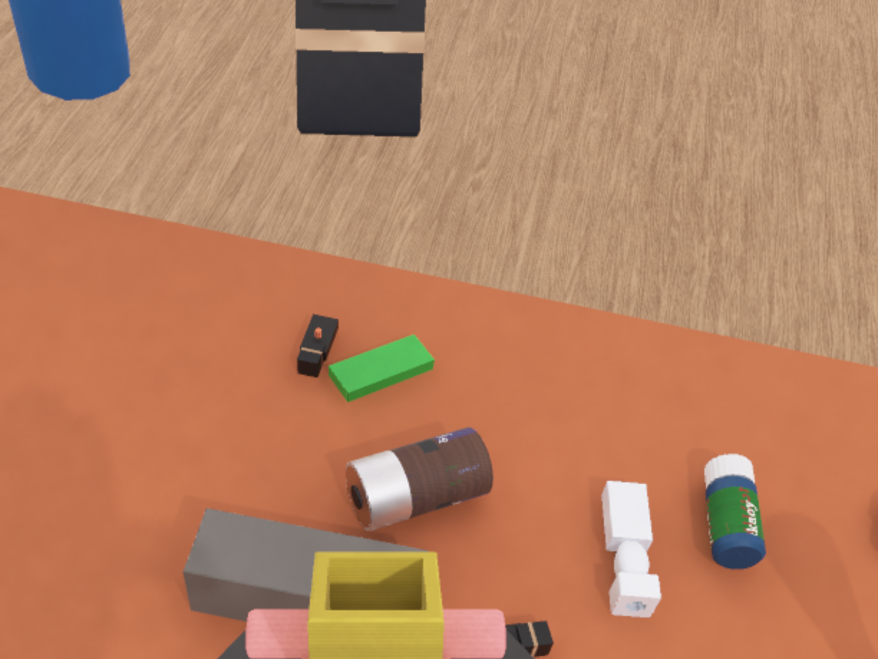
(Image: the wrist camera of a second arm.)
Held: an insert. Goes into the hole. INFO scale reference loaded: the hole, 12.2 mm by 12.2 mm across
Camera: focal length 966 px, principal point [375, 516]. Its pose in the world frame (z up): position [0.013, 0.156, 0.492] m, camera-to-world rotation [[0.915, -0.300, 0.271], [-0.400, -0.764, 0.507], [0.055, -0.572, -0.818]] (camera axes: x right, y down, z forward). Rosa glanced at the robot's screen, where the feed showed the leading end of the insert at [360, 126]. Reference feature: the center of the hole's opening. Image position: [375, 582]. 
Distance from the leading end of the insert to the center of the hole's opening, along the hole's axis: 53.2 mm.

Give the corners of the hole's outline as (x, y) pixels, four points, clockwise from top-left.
[328, 557], [422, 557], [427, 610], [324, 610]
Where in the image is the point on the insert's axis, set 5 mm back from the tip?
[361, 68]
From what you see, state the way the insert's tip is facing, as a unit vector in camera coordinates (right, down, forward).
[-0.02, 0.86, 0.51]
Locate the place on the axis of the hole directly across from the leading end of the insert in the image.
[375, 123]
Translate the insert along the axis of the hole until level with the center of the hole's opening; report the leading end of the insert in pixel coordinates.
[363, 593]
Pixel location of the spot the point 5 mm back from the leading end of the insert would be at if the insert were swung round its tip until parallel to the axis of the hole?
[360, 68]
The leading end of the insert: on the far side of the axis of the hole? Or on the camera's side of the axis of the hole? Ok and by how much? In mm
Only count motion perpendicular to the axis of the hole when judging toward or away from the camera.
2.5 mm to the camera's side
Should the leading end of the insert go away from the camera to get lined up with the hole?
yes
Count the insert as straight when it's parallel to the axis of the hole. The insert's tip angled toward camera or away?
away
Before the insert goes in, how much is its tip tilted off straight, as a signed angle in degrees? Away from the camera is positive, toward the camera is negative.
+2°
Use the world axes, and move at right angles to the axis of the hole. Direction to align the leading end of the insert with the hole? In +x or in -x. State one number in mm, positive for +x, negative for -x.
2.3
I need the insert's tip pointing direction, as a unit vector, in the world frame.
[-0.14, -0.39, -0.91]
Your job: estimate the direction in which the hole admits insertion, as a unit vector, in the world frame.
[-0.13, -0.43, -0.89]
